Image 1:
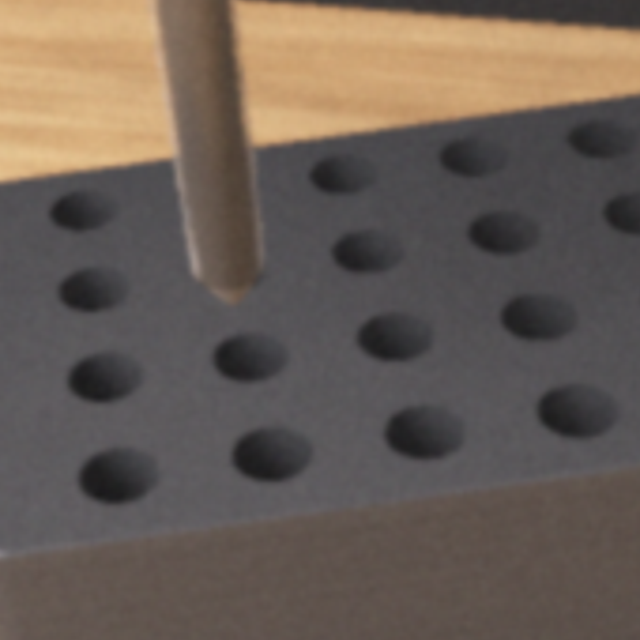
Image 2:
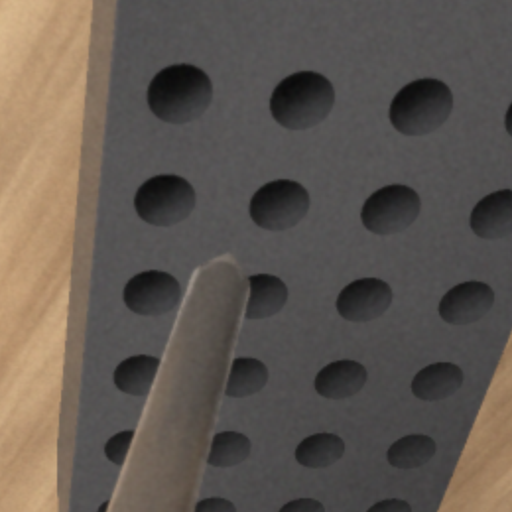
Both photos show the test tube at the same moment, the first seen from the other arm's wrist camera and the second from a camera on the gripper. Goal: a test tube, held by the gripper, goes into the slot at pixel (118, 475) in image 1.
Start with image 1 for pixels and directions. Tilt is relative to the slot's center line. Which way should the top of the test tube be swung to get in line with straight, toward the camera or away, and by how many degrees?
Away from the camera, 19°

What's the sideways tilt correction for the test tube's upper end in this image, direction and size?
Right, 2°

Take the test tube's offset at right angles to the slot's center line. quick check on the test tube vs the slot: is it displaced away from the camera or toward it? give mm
away from the camera, 8 mm

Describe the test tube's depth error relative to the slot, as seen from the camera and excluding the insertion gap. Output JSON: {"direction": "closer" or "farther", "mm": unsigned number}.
{"direction": "farther", "mm": 8}

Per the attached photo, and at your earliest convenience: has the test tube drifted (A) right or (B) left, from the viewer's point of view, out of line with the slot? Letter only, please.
A

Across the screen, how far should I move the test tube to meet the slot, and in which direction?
17 mm to the left
